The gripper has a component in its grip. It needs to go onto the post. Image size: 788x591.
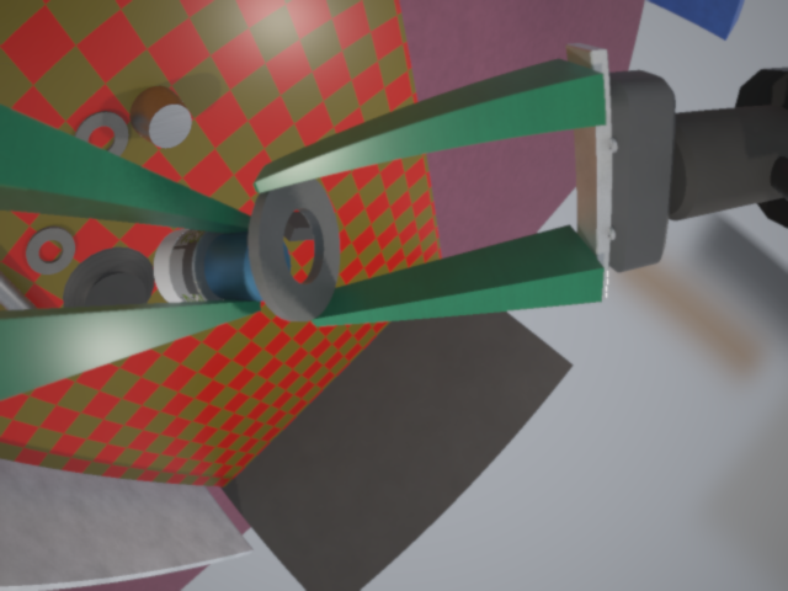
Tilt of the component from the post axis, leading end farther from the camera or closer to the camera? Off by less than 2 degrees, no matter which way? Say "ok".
closer
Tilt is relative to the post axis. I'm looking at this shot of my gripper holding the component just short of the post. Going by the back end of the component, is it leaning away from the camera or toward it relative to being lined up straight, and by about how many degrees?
Away from the camera, 2.9°
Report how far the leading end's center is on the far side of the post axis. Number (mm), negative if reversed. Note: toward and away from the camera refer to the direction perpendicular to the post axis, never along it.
9.1
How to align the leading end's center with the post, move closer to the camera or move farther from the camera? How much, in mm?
closer, 9.1 mm
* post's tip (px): (272, 265)
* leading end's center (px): (294, 246)
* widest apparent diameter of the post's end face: 60 px
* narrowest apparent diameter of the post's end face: 38 px
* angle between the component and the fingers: 19.9 degrees
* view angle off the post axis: 50.7 degrees
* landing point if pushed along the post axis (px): (287, 247)
